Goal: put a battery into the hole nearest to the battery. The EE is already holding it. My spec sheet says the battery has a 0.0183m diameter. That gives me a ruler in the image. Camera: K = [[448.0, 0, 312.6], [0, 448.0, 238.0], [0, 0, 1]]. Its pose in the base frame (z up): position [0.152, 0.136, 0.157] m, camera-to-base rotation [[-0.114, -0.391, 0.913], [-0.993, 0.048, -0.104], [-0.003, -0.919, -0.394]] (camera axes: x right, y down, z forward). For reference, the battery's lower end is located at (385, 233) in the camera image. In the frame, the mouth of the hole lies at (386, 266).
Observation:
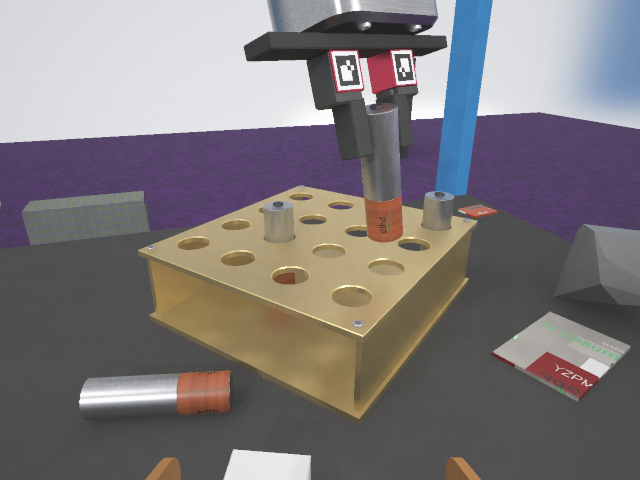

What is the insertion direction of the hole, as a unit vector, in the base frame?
[0.00, 0.00, -1.00]

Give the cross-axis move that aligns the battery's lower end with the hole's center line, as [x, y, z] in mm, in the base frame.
[0.3, -2.0, 0.0]

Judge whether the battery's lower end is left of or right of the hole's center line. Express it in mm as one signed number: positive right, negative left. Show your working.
Tip at (385, 233), hole at (386, 266)
Gap along the axis ≈ 19.2 mm
Pushed straight in, it lands at (382, 267)
Its miss has a component of 3.5 px left
Scale that way ≈ 1.89 px/mm
Offset = 3.5 / 1.89 = 1.9 mm
=> -1.9

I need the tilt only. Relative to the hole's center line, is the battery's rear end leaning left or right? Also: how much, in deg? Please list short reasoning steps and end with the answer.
Tip at (385, 233)
50 mm back along its center line: (379, 140)
If it were straight, that would be at (391, 136)
The difference has a component of 11.9 px left
At about 2.16 px/mm, that's 11.9 / 2.16 = 5.5 mm
Its rear end leans asin(5.5 / 50) = 6° that way, so its tip points right
=> Left, 6°

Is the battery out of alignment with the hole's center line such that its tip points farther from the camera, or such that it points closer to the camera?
Farther

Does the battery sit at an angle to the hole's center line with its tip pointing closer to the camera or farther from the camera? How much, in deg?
Farther, 8°

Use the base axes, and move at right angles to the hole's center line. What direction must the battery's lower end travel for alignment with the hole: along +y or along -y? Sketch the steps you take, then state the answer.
Move right ≈ 1.9 mm, along [-0.29, -0.96, 0.00]
Move farther from the camera ≈ 0.8 mm, along [0.96, -0.29, 0.00]
y: 1.9 × -0.96 + 0.8 × -0.29 = -2.1 mm
=> -y

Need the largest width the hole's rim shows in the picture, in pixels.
36 px

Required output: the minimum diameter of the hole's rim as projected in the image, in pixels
16 px

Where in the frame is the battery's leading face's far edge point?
(385, 225)

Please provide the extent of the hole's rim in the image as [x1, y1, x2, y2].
[368, 258, 404, 275]

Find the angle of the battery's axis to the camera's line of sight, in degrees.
60°

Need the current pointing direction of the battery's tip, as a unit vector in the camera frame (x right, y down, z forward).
[0.14, 0.86, 0.49]
